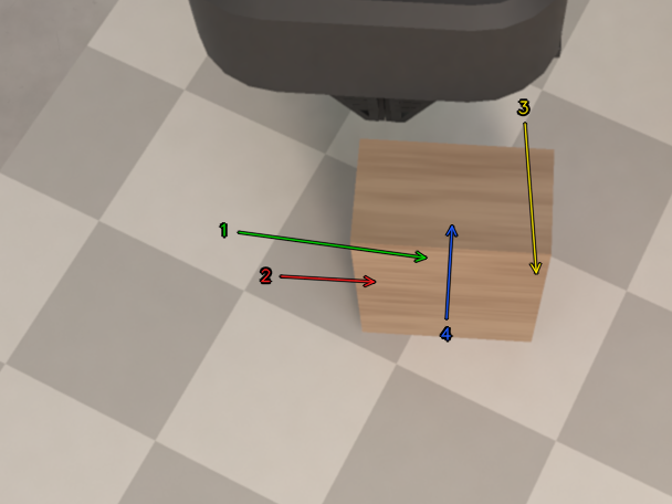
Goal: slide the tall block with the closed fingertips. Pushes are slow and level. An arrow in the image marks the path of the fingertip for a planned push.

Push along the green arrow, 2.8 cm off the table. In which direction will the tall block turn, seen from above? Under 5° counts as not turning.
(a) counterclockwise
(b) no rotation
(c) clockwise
b

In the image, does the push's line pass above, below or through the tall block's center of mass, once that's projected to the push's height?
Through it

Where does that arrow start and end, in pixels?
From (238, 232) to (425, 257)
